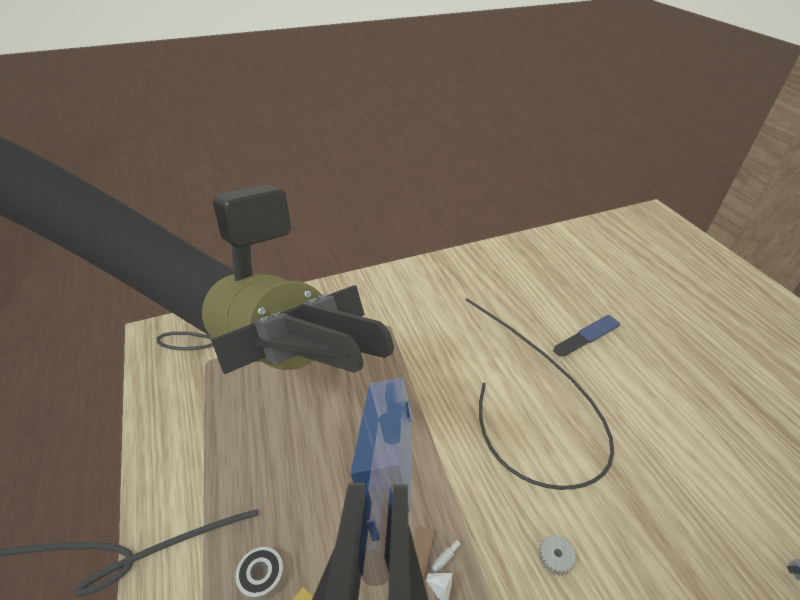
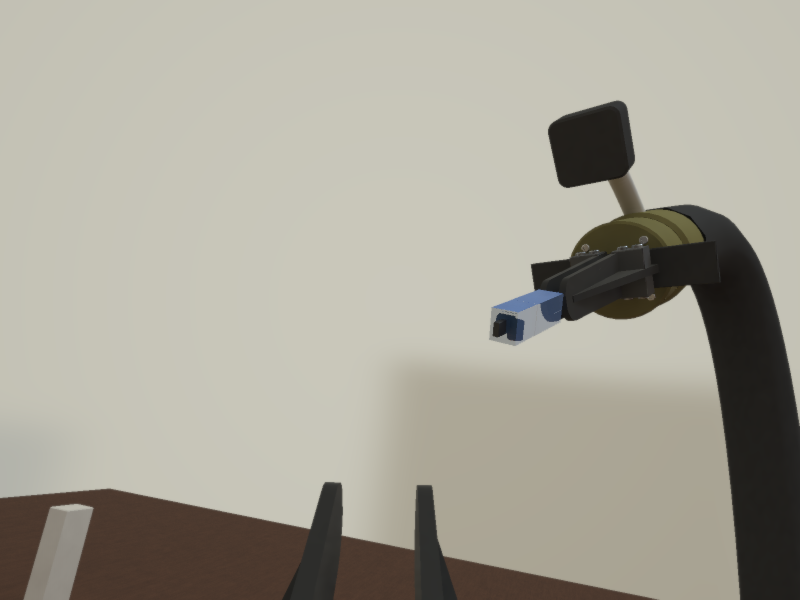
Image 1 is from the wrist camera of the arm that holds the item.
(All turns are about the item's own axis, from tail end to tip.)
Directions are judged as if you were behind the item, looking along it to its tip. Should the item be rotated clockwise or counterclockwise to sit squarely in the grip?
Clockwise
